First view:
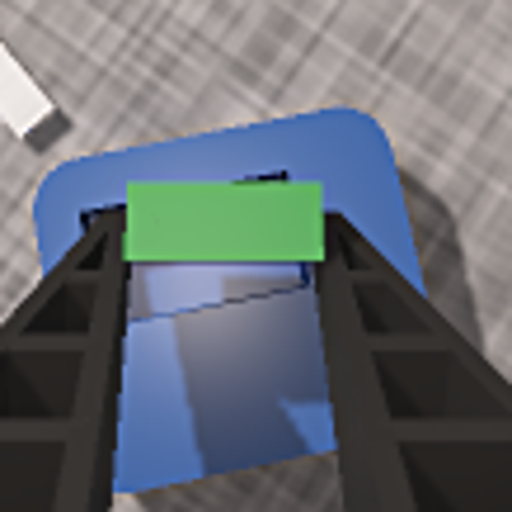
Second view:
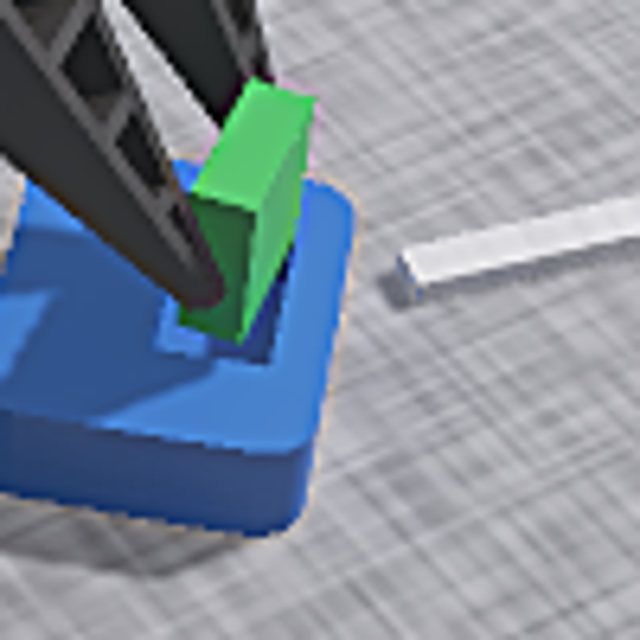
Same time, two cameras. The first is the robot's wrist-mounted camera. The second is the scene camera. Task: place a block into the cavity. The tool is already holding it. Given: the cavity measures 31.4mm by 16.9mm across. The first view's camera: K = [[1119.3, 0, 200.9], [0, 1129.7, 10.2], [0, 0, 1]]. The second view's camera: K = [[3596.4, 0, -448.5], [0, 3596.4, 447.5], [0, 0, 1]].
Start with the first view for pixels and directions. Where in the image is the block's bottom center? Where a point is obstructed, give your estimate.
(219, 229)
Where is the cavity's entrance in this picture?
(194, 249)
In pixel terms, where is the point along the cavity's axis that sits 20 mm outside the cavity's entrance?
(193, 245)
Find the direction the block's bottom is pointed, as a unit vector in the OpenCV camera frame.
[-0.01, 0.23, 0.97]
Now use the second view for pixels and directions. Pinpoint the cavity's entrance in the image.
(225, 277)
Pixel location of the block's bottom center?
(236, 278)
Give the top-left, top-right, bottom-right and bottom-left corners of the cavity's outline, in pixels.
(182, 192), (300, 210), (269, 366), (147, 347)
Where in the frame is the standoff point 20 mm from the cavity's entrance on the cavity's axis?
(238, 175)
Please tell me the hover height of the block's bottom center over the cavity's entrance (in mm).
4.3 mm
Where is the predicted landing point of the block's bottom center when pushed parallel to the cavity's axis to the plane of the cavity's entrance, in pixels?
(234, 300)
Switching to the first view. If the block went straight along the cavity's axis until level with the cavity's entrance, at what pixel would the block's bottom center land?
(219, 230)
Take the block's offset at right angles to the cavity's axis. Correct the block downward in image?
Yes
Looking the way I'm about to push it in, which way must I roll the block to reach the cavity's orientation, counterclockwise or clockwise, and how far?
Counterclockwise, 11°.
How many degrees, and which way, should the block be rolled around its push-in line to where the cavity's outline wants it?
11° counterclockwise.
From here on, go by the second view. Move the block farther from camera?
Yes
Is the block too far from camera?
No
